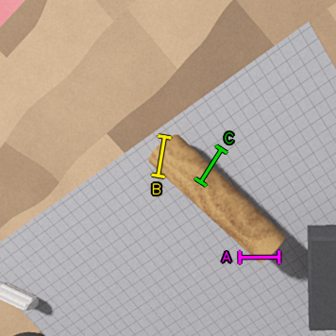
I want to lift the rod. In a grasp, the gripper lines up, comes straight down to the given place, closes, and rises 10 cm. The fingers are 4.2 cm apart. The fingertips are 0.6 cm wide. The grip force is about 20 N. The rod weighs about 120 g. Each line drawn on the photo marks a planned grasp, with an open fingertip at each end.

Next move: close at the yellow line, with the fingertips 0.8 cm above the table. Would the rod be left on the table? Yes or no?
Yes
